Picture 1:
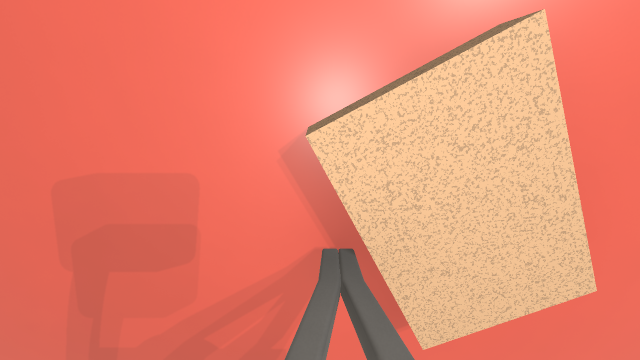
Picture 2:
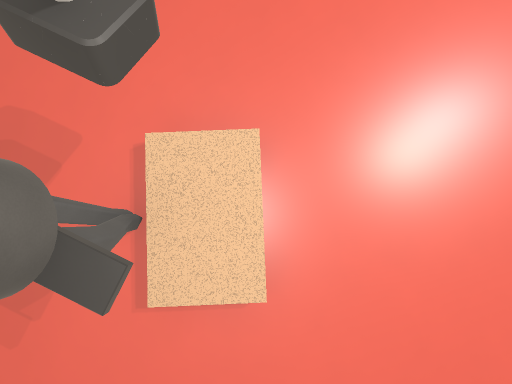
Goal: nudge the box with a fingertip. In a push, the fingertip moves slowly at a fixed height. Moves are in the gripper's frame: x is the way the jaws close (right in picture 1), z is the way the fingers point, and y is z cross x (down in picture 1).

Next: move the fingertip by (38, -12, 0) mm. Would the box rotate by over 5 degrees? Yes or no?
Yes

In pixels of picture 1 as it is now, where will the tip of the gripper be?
(410, 238)

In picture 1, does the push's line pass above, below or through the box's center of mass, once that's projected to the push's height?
Below it

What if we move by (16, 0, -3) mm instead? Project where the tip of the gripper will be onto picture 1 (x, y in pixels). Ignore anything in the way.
(368, 260)
